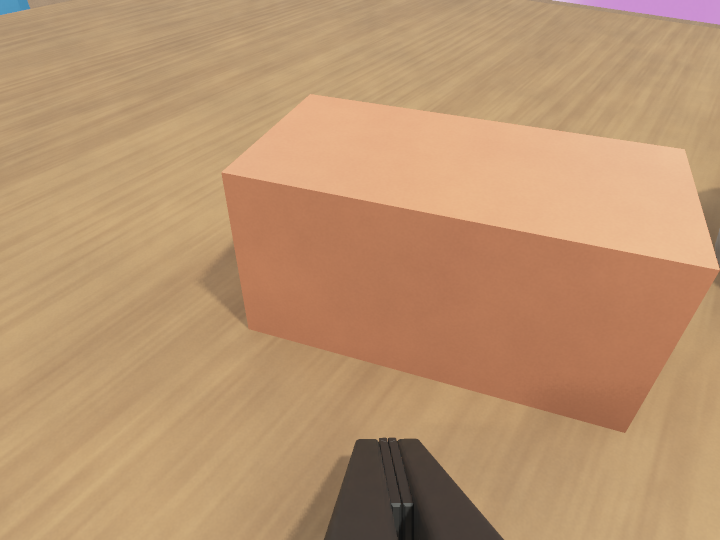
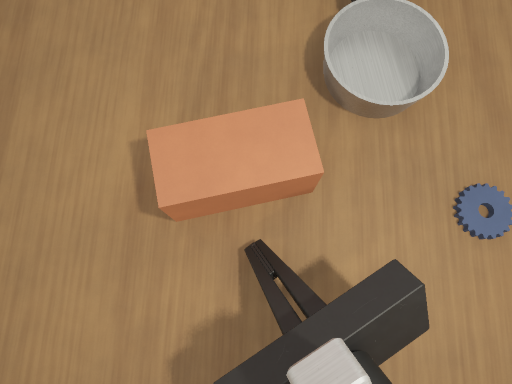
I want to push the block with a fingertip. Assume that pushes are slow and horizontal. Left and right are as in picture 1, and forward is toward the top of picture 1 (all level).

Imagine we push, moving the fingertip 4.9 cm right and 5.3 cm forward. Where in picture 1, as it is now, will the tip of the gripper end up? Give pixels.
(525, 314)

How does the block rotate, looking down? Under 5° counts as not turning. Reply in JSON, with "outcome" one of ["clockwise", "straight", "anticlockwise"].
{"outcome": "anticlockwise"}

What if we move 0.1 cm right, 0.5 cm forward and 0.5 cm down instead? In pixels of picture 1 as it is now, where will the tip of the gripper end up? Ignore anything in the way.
(388, 446)

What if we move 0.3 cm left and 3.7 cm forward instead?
(373, 348)

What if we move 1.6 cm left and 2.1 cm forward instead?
(328, 388)

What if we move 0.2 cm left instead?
(381, 454)
